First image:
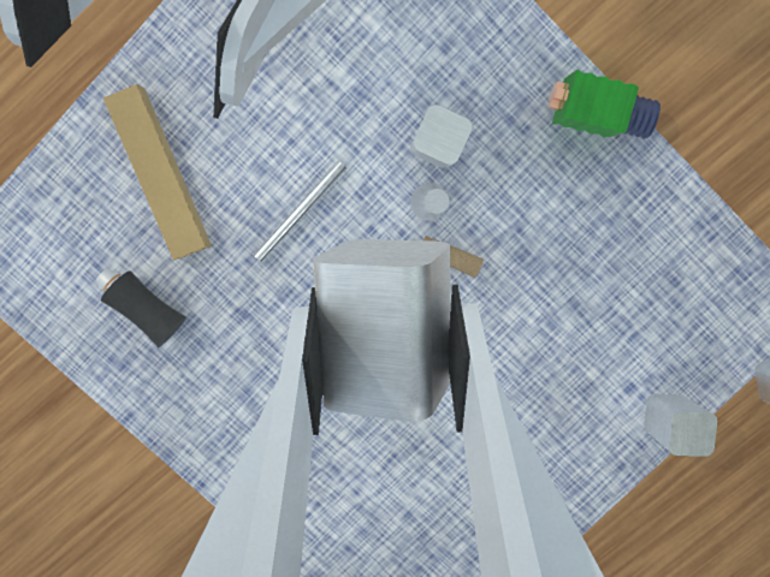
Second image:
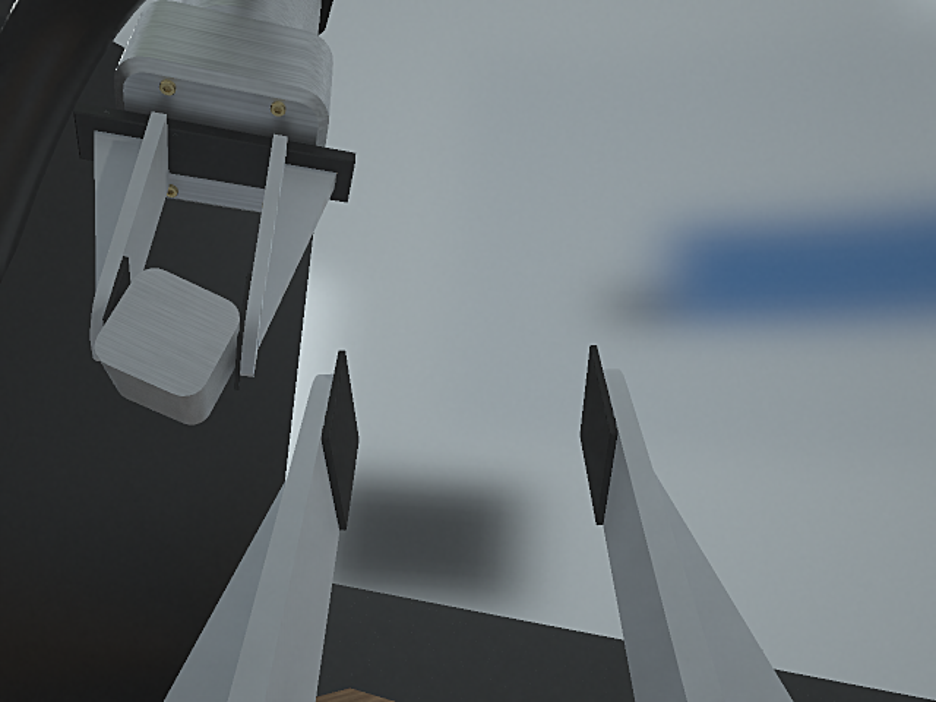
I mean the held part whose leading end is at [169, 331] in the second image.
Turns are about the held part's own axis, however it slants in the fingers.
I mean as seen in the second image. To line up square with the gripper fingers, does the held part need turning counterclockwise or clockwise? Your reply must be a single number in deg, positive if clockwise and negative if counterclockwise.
-19
